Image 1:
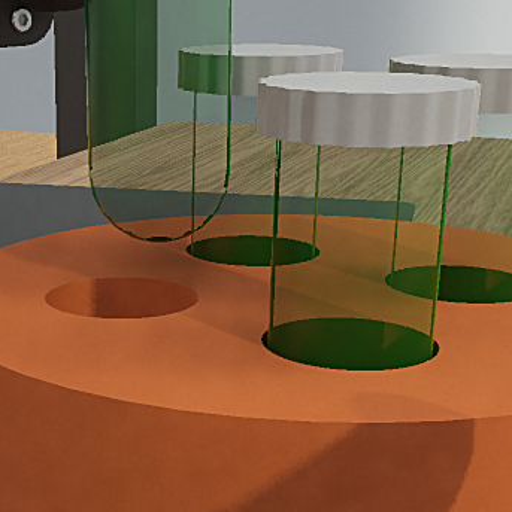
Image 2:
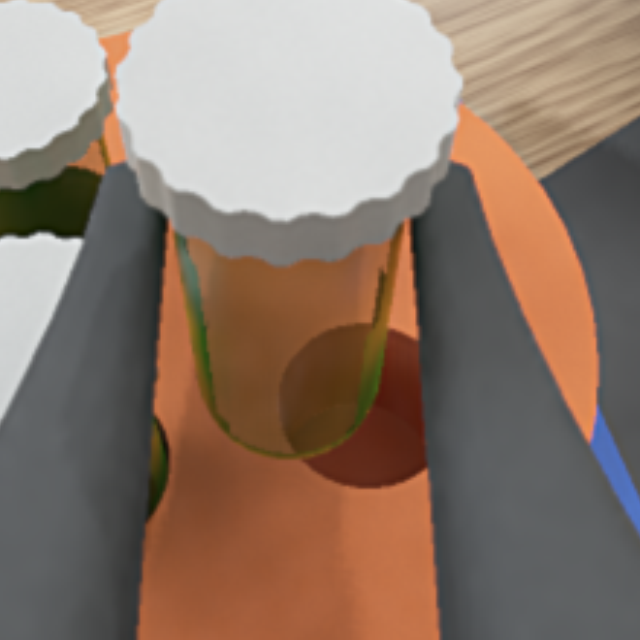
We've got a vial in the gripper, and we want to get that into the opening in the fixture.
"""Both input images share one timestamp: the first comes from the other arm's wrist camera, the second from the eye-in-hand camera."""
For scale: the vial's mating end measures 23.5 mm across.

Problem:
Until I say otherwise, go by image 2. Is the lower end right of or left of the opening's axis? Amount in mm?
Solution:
Left, 11 mm

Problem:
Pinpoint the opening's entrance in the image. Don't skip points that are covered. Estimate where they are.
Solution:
(365, 401)

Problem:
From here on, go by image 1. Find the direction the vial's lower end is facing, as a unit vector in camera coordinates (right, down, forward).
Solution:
[0.02, 0.93, 0.37]

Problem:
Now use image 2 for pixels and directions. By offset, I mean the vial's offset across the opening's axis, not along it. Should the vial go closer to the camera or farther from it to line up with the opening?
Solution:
Farther

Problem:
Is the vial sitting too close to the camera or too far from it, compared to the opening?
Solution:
Too close

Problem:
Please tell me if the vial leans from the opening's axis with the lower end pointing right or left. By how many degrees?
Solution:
Left, 1°

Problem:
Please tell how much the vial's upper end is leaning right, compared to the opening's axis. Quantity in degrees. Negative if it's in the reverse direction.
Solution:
+1

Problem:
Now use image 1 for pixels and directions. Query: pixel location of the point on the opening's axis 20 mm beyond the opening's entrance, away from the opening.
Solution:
(121, 175)

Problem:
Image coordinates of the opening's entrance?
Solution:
(121, 296)

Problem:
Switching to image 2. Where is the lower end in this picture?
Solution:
(288, 401)

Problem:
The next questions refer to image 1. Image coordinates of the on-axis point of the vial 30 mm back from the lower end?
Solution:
(158, 57)

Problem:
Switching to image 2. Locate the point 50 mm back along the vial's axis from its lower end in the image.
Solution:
(288, 187)

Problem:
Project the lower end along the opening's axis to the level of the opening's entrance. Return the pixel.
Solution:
(289, 423)

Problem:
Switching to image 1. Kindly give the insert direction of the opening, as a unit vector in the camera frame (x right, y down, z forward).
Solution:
[0.00, 0.93, 0.36]

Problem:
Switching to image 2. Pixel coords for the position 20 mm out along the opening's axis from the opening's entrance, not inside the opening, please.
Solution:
(372, 336)

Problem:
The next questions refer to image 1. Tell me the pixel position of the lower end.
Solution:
(159, 239)

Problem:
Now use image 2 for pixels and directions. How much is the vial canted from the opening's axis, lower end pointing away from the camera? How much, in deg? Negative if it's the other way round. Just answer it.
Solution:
0

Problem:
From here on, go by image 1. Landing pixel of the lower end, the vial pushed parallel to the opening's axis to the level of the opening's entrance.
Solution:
(159, 281)

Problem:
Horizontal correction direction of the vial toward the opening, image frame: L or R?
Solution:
L

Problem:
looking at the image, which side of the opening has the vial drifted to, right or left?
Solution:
right
